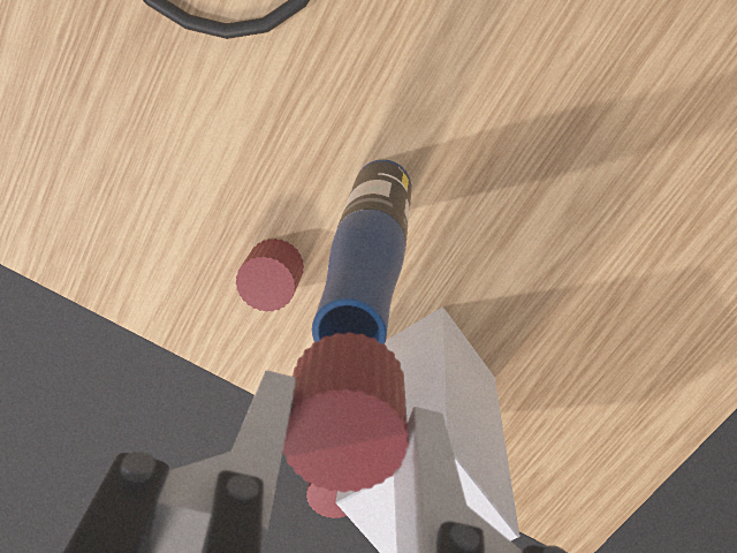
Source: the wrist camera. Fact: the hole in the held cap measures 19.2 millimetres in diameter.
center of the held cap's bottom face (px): x=348, y=381
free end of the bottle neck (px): x=348, y=333
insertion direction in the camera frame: [0.09, -0.40, 0.91]
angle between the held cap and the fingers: 0 deg
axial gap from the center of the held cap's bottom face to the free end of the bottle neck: 16.4 mm
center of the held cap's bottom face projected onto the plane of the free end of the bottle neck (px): x=356, y=344
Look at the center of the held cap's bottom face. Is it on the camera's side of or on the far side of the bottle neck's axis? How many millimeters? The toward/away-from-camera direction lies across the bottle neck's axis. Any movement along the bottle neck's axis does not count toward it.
2.6 mm to the far side
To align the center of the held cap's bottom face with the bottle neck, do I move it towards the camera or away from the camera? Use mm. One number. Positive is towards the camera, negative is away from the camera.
+2.6
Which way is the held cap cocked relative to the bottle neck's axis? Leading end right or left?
left
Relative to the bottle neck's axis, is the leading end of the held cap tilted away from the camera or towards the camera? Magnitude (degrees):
0 deg
